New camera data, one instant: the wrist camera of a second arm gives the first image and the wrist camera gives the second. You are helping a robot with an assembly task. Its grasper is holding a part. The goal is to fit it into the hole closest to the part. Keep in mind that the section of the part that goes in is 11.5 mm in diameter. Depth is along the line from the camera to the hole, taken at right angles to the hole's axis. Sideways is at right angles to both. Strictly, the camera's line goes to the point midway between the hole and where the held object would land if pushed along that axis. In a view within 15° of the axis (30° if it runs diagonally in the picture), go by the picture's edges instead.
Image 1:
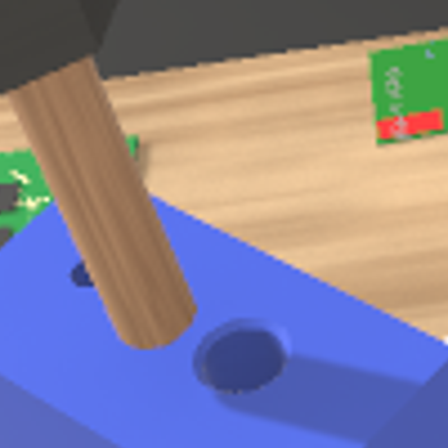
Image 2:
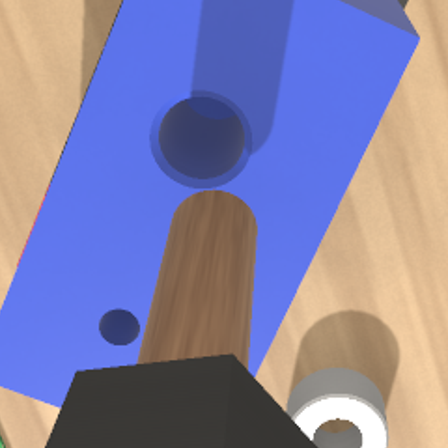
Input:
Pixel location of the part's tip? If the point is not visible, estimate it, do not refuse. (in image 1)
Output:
(160, 326)
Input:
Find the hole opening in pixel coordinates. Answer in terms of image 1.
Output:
(242, 355)
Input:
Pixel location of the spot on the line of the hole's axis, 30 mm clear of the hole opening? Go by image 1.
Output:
(191, 199)
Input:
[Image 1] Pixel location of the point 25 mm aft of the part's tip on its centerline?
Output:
(100, 194)
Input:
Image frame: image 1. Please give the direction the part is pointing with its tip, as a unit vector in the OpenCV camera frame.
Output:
[0.14, 0.70, 0.70]
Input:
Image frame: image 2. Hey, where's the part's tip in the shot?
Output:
(215, 224)
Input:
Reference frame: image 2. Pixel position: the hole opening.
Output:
(201, 140)
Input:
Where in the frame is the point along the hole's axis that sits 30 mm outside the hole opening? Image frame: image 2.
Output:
(180, 213)
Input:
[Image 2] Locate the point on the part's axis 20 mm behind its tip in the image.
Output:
(204, 294)
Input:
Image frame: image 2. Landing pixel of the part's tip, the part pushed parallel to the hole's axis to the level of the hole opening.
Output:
(218, 207)
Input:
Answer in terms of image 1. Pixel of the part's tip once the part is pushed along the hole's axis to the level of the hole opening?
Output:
(172, 359)
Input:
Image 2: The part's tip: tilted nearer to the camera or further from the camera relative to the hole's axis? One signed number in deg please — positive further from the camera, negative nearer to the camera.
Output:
-4
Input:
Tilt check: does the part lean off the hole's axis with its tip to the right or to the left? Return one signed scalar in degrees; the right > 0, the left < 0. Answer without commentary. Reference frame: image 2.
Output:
-1
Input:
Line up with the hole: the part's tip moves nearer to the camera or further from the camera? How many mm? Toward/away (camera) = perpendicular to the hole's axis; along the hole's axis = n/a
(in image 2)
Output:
9.0 mm nearer
